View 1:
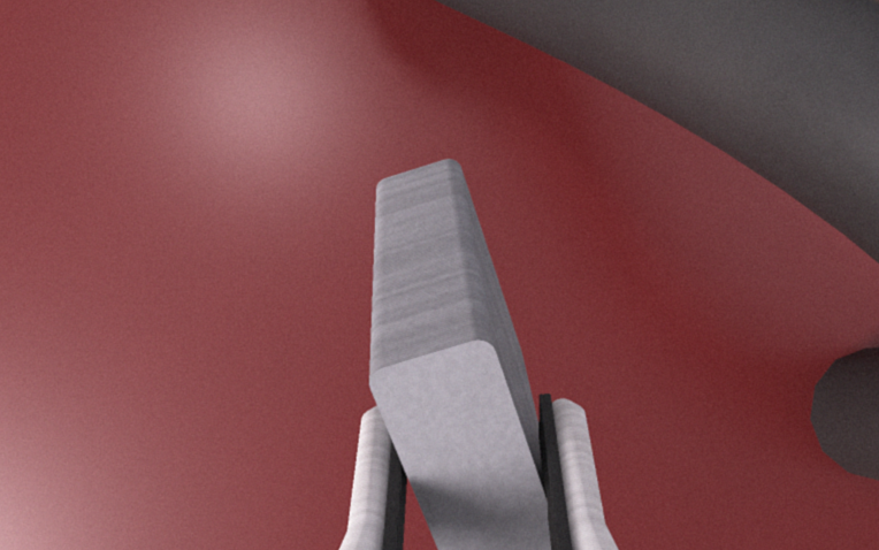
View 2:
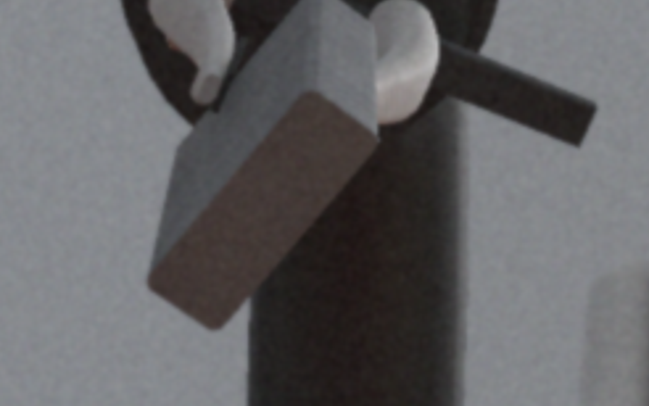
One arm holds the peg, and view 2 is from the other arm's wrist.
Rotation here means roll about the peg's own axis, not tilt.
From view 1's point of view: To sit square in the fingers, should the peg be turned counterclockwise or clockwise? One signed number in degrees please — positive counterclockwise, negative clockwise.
-15.6
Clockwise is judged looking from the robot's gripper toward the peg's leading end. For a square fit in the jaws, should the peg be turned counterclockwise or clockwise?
Clockwise
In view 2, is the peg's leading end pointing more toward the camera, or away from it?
Toward
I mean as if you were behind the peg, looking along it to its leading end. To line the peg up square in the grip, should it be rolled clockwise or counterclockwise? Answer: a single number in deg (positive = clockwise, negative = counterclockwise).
15.6
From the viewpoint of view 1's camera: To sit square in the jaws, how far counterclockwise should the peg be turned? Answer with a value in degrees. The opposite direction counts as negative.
-15.6
